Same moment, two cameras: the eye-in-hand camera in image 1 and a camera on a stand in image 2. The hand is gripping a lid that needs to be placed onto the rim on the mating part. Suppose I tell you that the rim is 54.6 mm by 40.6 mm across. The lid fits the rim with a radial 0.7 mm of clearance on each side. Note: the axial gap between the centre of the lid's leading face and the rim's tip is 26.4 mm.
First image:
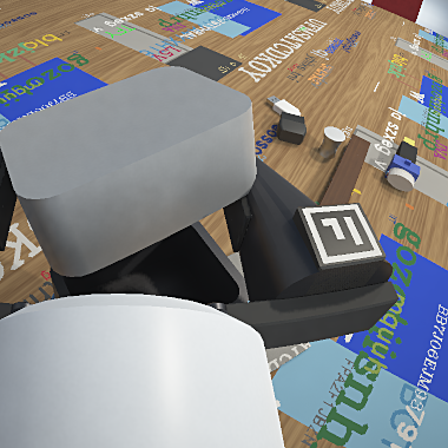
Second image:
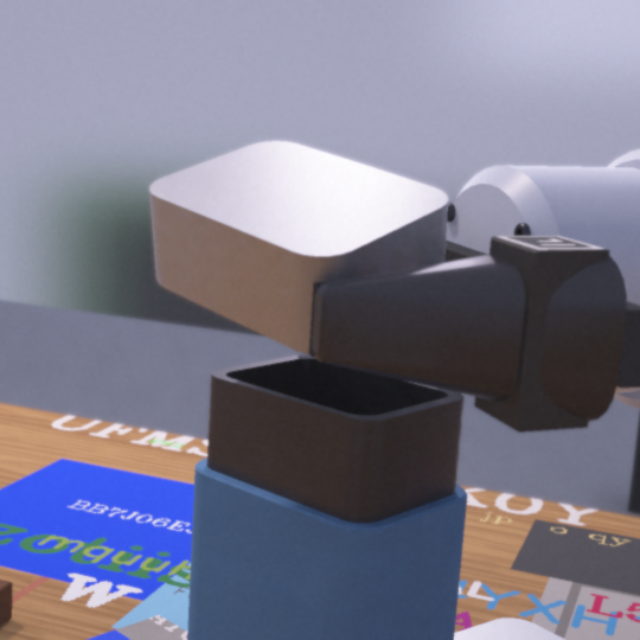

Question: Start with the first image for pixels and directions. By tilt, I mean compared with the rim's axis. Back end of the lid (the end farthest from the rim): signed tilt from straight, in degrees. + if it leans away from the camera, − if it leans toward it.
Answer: 8°
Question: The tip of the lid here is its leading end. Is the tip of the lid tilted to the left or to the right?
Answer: The tip is tilted to the right.
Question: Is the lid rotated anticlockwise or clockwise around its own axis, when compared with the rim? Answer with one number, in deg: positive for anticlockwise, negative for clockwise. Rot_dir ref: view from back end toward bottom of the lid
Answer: -1
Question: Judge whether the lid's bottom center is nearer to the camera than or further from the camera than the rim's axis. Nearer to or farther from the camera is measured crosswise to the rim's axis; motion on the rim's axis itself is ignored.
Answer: further
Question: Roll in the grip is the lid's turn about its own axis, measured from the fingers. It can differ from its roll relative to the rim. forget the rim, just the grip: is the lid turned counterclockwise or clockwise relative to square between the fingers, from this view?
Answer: counterclockwise
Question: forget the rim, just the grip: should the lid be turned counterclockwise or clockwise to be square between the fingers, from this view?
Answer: clockwise
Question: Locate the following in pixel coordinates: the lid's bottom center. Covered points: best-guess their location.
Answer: [134, 190]
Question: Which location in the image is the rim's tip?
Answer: [151, 282]
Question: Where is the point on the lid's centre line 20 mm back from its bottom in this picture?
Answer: [118, 128]
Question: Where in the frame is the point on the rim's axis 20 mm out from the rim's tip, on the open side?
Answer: [157, 246]
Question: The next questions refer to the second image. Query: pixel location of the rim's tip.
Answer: [335, 384]
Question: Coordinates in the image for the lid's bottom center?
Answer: [296, 284]
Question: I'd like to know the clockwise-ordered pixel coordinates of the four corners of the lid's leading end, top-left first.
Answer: [142, 278], [275, 220], [457, 290], [324, 365]
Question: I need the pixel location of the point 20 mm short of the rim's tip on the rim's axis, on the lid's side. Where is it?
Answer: [340, 305]
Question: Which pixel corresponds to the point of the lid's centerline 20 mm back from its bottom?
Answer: [295, 205]
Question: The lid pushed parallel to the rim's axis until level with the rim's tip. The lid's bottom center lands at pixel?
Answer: [289, 393]
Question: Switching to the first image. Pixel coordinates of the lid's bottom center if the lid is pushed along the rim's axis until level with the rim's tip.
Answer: [129, 244]
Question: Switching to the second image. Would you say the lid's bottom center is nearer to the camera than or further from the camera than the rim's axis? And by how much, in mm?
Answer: nearer, 11.6 mm
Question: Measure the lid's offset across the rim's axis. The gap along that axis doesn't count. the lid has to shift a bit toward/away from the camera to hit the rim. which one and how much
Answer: away, 11.6 mm
